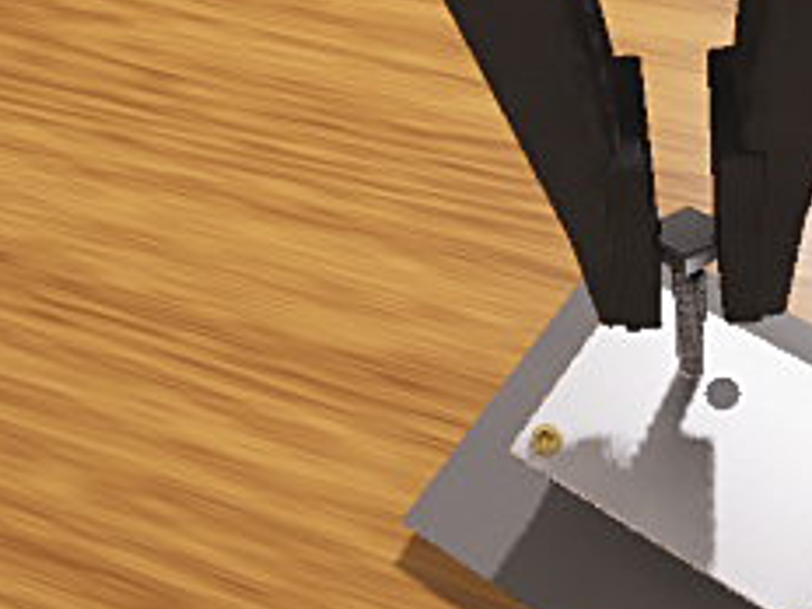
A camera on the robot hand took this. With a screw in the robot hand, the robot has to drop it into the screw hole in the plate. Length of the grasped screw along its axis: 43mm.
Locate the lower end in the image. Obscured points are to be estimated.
[691, 367]
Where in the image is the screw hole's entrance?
[722, 393]
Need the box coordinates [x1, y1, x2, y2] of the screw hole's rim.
[704, 377, 741, 410]
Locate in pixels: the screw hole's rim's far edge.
[721, 376]
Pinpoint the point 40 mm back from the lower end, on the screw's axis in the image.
[687, 243]
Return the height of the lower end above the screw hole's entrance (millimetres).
0.4 mm
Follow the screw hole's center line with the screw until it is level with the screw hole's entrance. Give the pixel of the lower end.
[691, 368]
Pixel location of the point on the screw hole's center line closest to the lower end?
[722, 393]
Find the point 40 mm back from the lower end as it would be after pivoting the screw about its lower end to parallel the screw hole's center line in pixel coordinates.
[682, 263]
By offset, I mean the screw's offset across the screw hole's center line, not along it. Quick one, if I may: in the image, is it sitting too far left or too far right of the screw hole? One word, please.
left
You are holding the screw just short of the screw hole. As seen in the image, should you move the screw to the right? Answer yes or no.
Yes
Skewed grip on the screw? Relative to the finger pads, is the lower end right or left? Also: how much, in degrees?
Left, 1.4°
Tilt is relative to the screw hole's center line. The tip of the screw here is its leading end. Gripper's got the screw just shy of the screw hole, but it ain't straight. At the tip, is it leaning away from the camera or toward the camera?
Toward
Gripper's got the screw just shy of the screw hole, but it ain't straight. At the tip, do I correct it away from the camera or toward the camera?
Away
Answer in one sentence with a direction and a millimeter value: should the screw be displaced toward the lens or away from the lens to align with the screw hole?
It should be displaced 5.8 mm toward the lens.
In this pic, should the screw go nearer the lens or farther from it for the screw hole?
Nearer
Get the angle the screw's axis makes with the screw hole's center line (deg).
5.6°
